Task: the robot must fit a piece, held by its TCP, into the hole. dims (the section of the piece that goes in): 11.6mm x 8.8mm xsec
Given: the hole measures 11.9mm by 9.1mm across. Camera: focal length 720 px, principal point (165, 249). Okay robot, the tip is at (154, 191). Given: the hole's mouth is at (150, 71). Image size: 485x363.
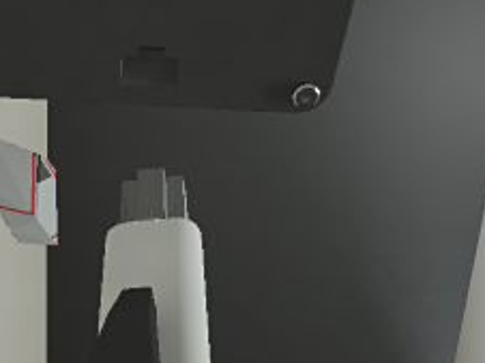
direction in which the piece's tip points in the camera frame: [-0.01, -0.67, 0.74]
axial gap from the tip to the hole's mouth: 26.3 mm
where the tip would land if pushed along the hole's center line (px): (155, 113)

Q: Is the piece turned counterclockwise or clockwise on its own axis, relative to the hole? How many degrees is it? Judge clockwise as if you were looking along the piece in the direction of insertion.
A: counterclockwise, 11 degrees

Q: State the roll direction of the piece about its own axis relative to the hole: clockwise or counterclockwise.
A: counterclockwise

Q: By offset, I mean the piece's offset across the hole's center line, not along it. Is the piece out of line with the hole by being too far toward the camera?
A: No

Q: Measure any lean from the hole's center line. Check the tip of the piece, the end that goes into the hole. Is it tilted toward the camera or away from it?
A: Away from it

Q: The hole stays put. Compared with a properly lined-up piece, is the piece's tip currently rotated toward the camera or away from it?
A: The tip is rotated 3° away from the camera.

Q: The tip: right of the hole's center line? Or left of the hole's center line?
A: right
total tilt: 3 degrees
